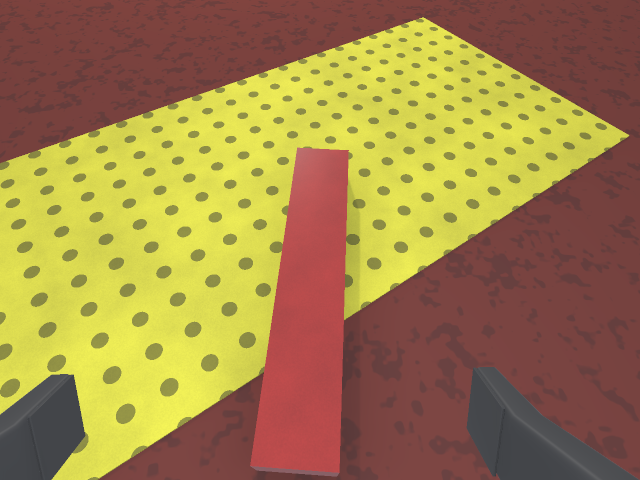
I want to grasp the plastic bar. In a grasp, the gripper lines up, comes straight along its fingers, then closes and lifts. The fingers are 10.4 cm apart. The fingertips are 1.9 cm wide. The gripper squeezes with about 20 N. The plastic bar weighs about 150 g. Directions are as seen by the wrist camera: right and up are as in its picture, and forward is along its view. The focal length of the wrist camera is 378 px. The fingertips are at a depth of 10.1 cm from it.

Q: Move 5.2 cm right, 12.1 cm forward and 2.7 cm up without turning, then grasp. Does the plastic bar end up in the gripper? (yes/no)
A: no

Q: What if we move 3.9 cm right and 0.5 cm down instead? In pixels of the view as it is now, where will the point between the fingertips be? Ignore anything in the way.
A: (422, 419)

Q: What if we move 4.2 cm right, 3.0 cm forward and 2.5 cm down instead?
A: (406, 436)
